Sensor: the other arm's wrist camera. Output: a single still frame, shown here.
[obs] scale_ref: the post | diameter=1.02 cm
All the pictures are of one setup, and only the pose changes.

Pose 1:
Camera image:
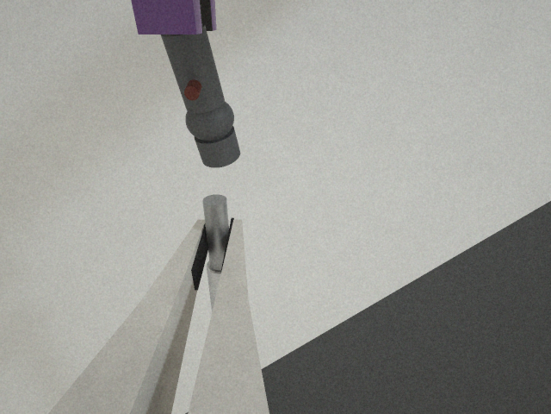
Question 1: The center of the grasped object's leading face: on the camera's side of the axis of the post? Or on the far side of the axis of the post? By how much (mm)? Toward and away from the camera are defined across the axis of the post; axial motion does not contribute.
2.7 mm to the far side
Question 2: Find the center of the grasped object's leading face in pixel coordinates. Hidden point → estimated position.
(221, 156)
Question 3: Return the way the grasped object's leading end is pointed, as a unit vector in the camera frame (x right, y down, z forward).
[0.15, 0.75, 0.65]

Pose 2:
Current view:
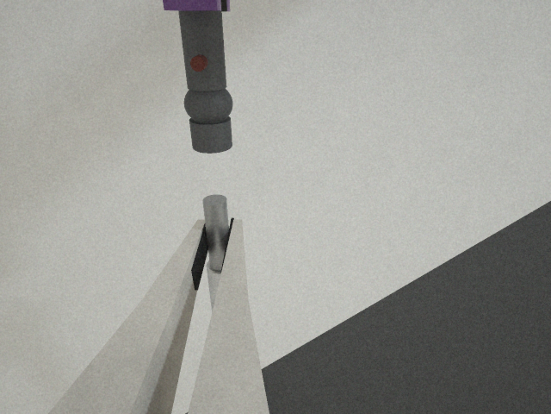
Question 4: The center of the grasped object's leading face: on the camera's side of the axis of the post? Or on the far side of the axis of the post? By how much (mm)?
3.3 mm to the far side
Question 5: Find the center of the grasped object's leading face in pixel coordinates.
(212, 146)
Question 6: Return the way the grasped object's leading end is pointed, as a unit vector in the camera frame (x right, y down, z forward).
[0.00, 0.88, 0.48]

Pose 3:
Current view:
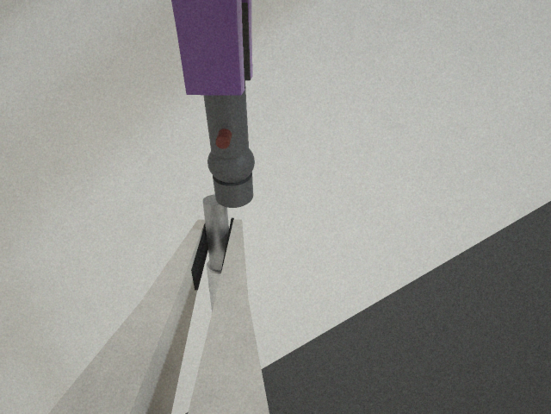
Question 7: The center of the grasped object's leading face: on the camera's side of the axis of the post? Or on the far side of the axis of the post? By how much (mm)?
1.9 mm to the camera's side
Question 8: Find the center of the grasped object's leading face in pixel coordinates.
(234, 196)
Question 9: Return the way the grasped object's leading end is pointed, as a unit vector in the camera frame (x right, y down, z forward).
[0.00, 0.77, 0.64]

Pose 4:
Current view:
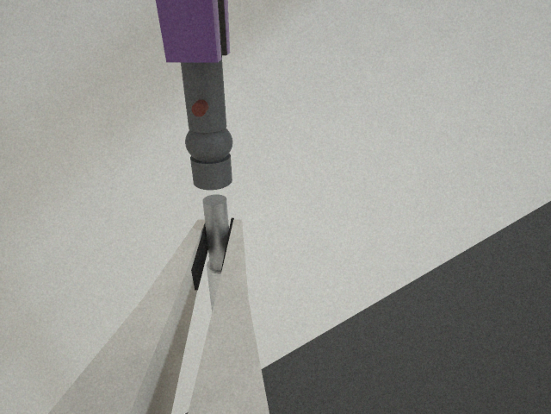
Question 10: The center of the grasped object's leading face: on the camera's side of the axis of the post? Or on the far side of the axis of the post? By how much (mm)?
0.0 mm
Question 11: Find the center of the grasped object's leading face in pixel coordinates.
(213, 182)
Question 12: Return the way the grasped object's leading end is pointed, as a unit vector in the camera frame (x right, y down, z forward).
[0.00, 0.88, 0.48]

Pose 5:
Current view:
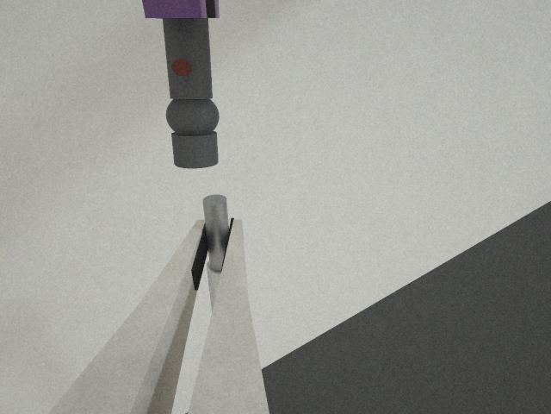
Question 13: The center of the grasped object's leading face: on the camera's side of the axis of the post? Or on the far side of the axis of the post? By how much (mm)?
10.2 mm to the camera's side
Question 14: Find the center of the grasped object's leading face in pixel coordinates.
(196, 163)
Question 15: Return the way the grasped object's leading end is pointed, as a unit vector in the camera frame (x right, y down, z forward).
[0.00, 0.94, 0.34]

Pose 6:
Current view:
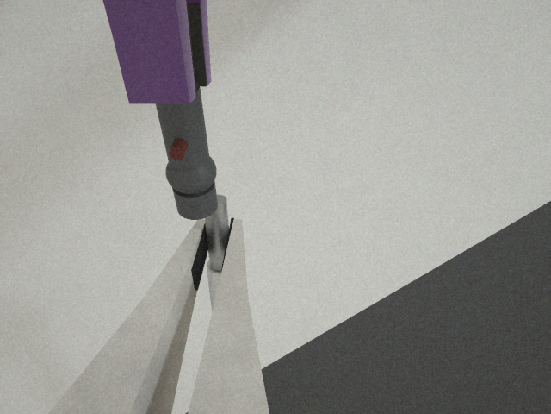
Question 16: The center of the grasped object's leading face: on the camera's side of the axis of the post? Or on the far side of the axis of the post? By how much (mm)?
8.0 mm to the camera's side
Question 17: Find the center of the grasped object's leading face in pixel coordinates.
(197, 207)
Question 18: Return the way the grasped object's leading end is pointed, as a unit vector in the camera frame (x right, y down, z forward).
[-0.01, 0.76, 0.65]

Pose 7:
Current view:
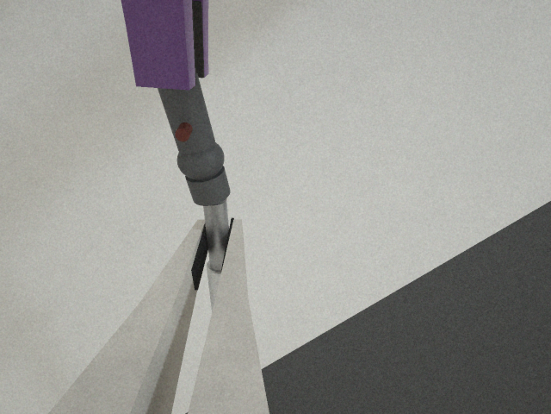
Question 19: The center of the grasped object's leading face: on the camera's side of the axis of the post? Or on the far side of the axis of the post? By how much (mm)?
1.2 mm to the camera's side
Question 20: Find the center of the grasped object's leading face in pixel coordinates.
(211, 195)
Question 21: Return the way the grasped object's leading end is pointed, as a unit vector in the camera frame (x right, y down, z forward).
[0.15, 0.81, 0.56]

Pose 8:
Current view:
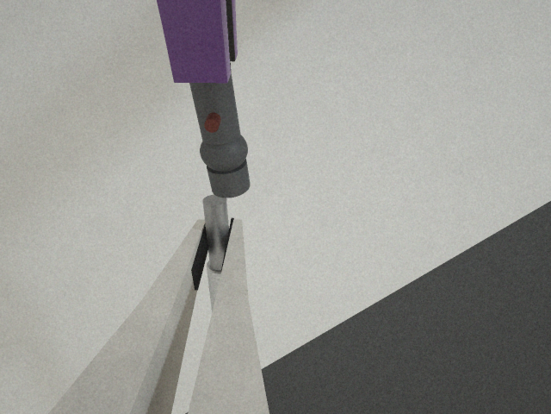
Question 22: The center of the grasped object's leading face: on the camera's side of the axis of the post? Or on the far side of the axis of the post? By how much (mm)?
3.0 mm to the camera's side
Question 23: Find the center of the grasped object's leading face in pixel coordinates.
(231, 187)
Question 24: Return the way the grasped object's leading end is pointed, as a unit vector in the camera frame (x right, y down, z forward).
[0.08, 0.80, 0.59]
